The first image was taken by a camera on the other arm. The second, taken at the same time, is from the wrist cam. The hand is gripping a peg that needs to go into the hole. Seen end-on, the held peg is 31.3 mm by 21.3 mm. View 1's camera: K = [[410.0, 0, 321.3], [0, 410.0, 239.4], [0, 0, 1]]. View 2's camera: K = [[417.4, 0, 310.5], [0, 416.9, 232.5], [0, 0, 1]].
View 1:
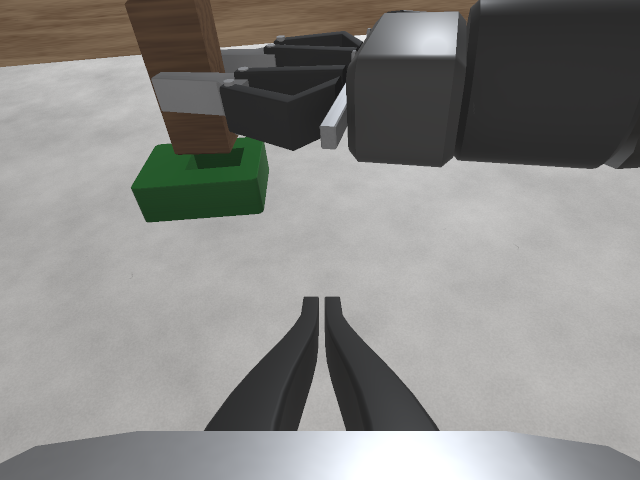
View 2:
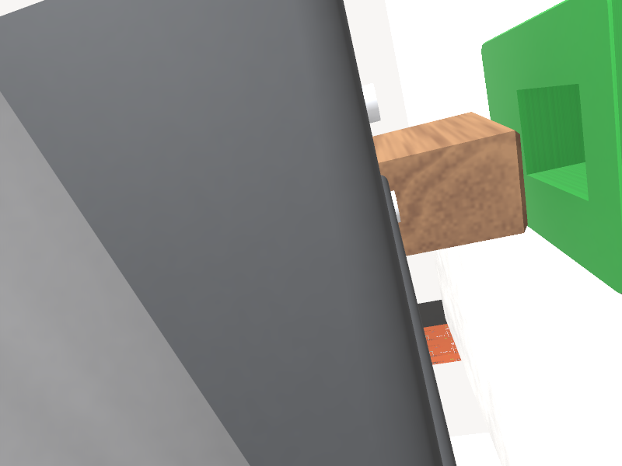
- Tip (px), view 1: (208, 145)
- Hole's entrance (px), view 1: (215, 158)
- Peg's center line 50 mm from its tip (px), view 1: (182, 53)
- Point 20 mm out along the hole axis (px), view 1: (206, 126)
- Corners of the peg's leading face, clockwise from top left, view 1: (189, 139), (236, 137), (229, 153), (178, 154)
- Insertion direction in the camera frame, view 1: [0.07, 0.76, 0.65]
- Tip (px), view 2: (500, 164)
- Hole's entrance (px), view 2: (547, 138)
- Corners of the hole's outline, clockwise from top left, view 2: (516, 90), (578, 83), (588, 201), (526, 174)
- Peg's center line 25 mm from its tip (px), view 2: (391, 188)
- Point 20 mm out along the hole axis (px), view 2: (454, 159)
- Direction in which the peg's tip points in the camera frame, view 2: [0.96, -0.21, -0.18]
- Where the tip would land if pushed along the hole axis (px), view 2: (547, 153)
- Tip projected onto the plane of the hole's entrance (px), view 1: (212, 161)

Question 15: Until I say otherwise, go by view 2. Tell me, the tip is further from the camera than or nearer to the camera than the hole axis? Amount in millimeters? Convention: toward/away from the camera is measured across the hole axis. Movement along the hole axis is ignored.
Further, 1.6 mm

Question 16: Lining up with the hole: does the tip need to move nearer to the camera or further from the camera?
Nearer

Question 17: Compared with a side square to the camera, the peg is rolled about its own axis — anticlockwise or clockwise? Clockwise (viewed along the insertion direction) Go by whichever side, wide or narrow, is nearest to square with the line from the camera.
Clockwise

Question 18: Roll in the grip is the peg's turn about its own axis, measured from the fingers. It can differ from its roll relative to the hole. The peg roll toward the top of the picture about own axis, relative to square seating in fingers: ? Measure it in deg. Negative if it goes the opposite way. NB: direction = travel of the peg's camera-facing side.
11

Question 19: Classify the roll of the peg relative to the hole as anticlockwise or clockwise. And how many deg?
Clockwise, 6°

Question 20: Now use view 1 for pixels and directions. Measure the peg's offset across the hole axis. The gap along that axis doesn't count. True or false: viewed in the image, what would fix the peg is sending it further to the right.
True

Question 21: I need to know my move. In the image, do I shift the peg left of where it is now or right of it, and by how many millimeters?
Right of it, 2.0 mm
